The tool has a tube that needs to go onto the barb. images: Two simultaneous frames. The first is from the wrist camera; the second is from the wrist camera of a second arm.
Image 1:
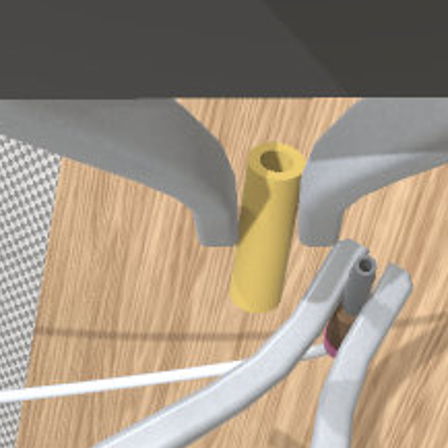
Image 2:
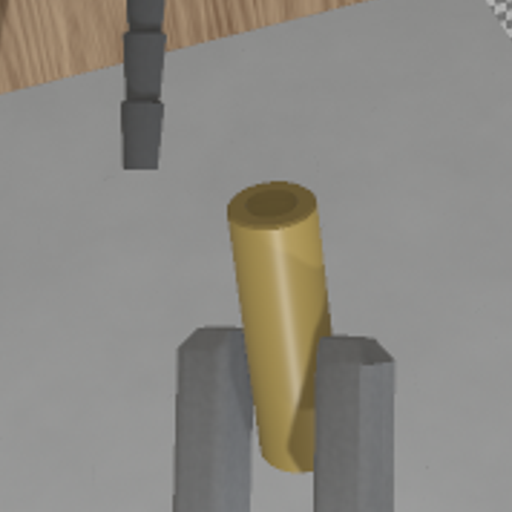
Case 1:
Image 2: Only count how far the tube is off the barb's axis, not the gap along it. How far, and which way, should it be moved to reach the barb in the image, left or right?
13.0 mm left
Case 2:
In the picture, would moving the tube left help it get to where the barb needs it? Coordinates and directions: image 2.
Yes
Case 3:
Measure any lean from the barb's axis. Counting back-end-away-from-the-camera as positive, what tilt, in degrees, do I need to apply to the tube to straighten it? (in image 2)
-30 degrees
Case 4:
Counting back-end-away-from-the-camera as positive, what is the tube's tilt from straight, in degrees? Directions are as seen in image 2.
30 degrees
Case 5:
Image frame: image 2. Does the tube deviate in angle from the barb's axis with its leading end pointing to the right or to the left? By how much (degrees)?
9° left
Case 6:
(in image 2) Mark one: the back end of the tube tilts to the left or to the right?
right
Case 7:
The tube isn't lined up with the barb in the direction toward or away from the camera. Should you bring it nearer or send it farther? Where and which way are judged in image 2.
Farther
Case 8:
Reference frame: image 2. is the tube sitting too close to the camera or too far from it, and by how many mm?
too close to the camera, 14.1 mm
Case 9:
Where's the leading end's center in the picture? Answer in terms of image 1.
(255, 295)
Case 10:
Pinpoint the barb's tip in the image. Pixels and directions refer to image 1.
(365, 265)
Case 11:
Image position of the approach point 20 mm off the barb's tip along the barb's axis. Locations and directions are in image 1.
(376, 231)
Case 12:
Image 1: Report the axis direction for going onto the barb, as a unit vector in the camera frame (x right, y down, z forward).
[0.00, 0.27, 0.96]
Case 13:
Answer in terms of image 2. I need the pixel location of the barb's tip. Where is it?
(140, 169)
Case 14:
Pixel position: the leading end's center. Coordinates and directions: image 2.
(271, 203)
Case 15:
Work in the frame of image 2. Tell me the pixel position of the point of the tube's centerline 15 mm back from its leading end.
(288, 335)
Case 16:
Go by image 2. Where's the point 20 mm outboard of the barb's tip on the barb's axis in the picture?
(134, 367)
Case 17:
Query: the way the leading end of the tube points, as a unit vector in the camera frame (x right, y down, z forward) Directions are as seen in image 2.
[-0.13, -0.91, -0.38]
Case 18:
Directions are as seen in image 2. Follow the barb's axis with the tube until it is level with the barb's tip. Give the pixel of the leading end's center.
(272, 171)
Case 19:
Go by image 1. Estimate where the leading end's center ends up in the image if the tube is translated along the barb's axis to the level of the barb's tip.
(255, 299)
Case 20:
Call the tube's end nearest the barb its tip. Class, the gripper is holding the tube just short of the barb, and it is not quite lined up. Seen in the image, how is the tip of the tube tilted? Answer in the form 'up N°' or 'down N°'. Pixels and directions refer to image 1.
down 31°
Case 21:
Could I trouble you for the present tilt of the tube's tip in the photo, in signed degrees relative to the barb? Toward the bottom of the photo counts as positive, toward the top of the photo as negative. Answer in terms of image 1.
+31°
